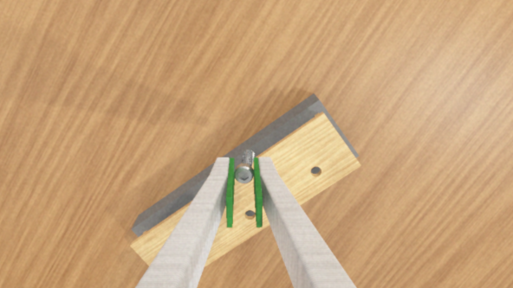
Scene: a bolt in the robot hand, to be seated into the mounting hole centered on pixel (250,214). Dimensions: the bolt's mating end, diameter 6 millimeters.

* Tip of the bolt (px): x=249, y=154
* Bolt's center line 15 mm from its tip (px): x=246, y=166
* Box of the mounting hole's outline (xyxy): [244, 210, 255, 219]
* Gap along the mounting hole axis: 3 mm
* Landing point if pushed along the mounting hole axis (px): x=249, y=152
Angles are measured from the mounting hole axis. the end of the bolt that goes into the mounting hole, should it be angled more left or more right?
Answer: left
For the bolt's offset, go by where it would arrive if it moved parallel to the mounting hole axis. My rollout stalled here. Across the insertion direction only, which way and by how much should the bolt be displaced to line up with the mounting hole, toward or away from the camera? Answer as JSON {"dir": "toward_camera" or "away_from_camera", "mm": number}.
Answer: {"dir": "away_from_camera", "mm": 39}
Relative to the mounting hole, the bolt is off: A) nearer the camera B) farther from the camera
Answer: A
